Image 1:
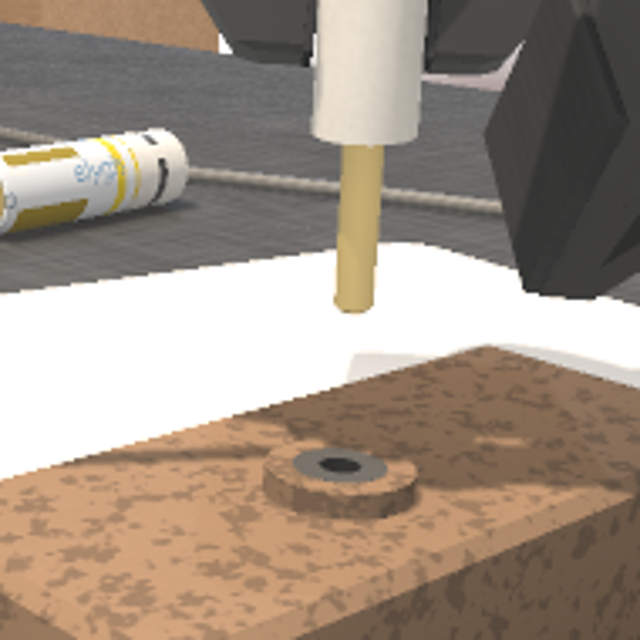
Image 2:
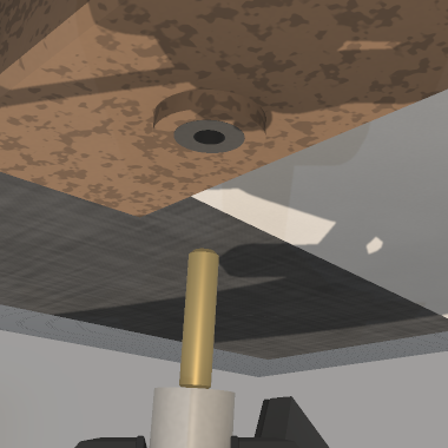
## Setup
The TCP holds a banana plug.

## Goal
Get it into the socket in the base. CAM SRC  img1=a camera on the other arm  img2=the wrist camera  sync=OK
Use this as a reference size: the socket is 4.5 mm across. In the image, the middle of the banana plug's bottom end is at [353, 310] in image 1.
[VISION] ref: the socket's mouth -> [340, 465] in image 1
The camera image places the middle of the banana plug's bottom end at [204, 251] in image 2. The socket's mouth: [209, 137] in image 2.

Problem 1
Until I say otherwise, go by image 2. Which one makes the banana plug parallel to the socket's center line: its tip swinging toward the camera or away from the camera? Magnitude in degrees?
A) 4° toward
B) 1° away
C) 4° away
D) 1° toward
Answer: C
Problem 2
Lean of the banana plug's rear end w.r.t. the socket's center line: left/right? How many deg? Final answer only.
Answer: left, 1°
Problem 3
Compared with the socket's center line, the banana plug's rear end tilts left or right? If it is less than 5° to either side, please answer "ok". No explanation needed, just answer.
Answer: ok
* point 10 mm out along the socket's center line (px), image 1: [347, 375]
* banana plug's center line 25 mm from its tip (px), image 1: [368, 59]
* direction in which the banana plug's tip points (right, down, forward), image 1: [0.01, 0.91, 0.42]
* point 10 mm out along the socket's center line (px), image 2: [206, 202]
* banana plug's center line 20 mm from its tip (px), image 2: [193, 407]
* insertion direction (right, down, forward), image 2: [0.03, -0.93, 0.37]
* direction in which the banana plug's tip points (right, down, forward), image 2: [0.05, -0.95, 0.30]
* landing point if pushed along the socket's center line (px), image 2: [209, 136]
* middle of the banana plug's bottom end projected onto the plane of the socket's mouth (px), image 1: [340, 465]
